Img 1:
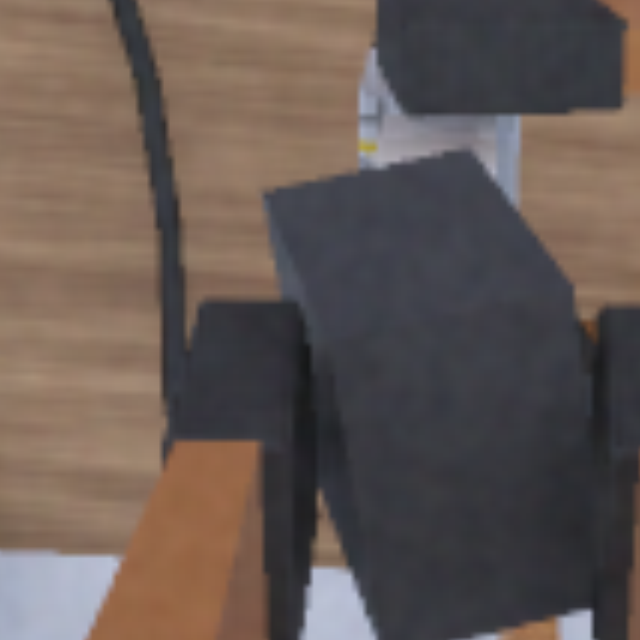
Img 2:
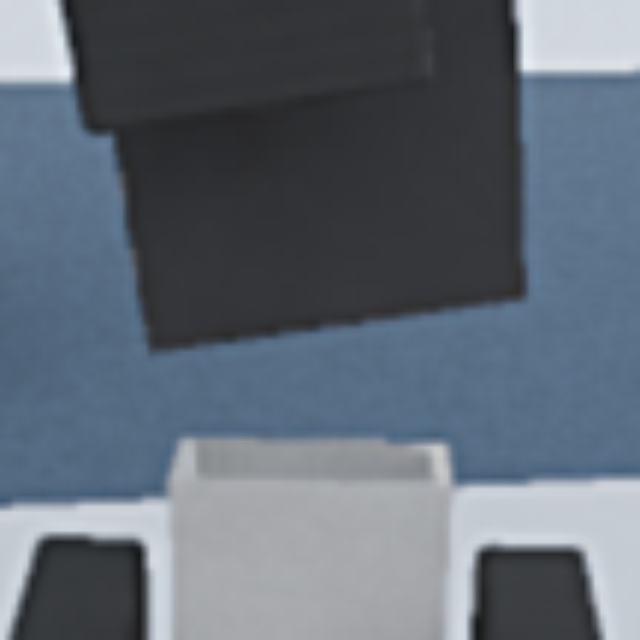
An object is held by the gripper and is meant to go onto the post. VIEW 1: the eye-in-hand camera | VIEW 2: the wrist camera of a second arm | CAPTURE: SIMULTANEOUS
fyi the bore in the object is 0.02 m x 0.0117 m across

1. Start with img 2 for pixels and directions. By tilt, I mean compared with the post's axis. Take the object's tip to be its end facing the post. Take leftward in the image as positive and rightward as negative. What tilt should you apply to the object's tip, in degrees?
6°
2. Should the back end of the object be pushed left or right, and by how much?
Right, 6°
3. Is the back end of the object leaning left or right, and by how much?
Left, 6°
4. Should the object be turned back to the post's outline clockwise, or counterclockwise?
clockwise
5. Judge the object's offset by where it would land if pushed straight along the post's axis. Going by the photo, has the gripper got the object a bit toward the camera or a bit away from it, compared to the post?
A bit away from the camera, 3 mm.
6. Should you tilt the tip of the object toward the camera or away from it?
toward
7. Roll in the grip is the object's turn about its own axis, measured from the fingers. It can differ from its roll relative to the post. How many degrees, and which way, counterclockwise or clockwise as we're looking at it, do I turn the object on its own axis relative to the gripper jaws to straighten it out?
8 degrees clockwise
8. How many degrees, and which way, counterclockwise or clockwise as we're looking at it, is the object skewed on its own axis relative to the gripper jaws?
8 degrees counterclockwise
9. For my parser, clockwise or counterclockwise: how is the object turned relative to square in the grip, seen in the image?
counterclockwise
